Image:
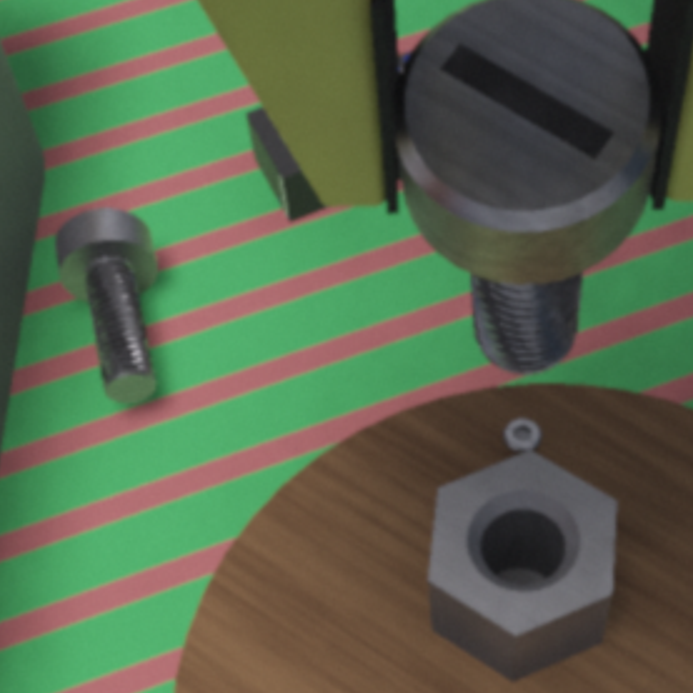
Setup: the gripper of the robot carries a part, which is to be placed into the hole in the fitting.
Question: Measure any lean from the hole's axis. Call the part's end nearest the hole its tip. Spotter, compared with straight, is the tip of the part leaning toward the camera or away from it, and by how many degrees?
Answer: Away from the camera, 11°

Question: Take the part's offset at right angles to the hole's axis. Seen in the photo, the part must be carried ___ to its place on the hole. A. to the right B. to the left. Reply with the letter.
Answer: A

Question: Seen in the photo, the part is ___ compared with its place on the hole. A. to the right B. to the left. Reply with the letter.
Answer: B

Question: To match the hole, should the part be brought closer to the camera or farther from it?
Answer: Farther

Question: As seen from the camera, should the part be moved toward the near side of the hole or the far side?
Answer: far
